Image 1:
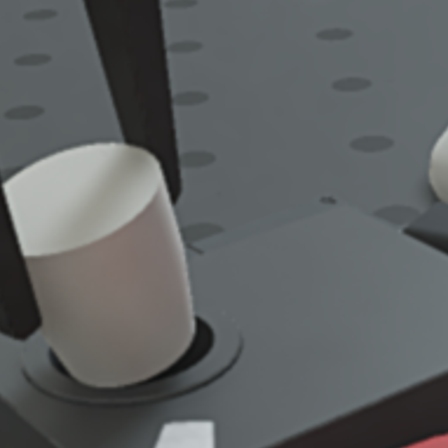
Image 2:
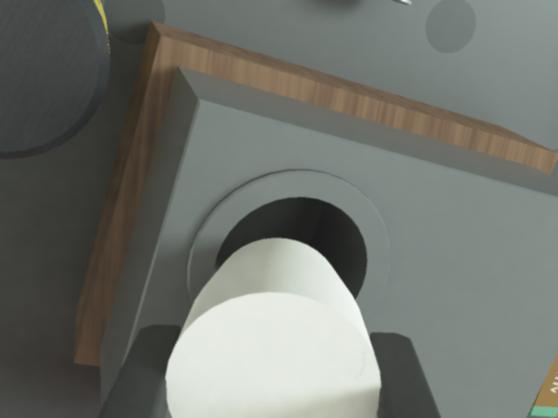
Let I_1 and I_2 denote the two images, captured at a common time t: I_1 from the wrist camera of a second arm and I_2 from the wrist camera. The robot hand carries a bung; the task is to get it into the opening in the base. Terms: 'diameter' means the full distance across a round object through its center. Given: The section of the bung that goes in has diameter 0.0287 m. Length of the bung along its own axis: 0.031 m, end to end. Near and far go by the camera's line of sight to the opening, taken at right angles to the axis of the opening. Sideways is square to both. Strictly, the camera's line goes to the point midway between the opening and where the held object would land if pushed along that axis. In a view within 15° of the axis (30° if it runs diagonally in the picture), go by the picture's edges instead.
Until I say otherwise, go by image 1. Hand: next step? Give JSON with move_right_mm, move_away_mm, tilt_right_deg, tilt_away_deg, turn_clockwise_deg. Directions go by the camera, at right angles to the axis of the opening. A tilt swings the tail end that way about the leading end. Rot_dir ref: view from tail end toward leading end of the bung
{"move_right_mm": 0.2, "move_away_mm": 5.0, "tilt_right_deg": 12, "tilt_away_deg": 8, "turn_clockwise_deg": 0}
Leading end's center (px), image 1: (130, 342)
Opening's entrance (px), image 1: (131, 344)
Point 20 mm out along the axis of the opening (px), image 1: (118, 241)
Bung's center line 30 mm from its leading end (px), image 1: (71, 200)
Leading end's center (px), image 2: (276, 297)
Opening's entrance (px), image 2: (292, 271)
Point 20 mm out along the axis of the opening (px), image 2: (323, 325)
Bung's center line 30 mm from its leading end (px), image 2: (273, 388)
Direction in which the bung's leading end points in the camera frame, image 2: [0.02, -0.31, 0.95]
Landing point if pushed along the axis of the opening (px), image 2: (273, 290)
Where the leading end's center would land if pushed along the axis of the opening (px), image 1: (132, 357)
